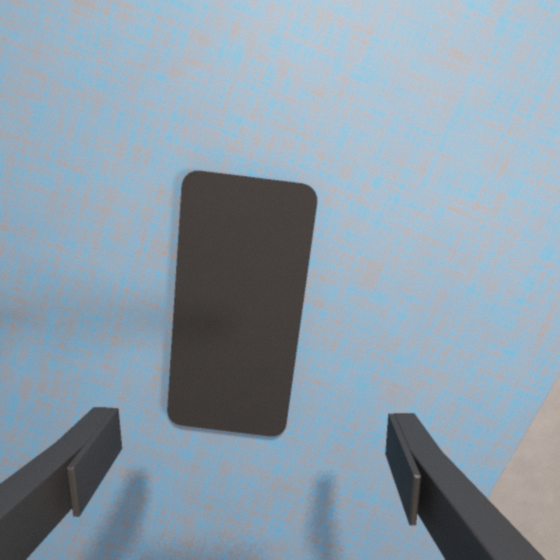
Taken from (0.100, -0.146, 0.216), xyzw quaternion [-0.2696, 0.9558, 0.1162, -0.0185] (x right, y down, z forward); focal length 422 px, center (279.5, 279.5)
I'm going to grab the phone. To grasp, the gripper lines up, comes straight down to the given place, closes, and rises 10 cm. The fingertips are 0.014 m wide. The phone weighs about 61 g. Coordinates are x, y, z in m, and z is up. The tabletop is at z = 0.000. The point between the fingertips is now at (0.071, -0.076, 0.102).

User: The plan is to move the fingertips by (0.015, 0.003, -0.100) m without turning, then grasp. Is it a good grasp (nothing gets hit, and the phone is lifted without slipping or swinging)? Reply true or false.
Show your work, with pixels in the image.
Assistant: Open fingertips: (167, 312) and (319, 314)
Their height above the table: 0.002 m
Way in: clear.
The fingers overlap it by 0.006 m from their tips.
Width at the pads: 0.067 m
Once gripped, the pads press on it about 5° from head-on.
Weight: about 61 g
Center of mass: (238, 311), 0.002 m horizontally from the middle of where it's gripped
The pads can hold that.
Answer: true
